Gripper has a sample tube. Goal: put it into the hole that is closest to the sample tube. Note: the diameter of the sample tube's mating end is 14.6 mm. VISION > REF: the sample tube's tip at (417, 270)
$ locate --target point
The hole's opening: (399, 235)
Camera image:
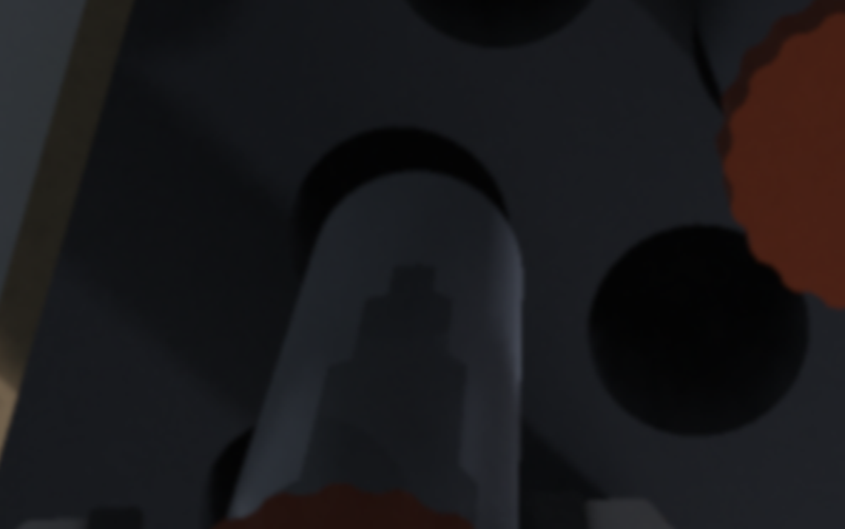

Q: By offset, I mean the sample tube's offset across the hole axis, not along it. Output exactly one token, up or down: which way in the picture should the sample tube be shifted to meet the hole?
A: down
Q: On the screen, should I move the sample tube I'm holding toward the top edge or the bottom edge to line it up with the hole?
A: bottom
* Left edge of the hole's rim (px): (288, 233)
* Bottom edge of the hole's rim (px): (399, 341)
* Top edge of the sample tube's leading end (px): (417, 179)
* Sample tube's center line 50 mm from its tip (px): (377, 510)
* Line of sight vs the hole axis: 14°
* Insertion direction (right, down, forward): [0.05, -0.26, 0.96]
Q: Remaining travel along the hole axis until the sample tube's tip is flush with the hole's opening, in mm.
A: Can't tell exactly from nearly end-on: probably 3 to 25 mm. A look from the side would help.
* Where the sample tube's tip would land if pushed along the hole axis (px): (425, 217)
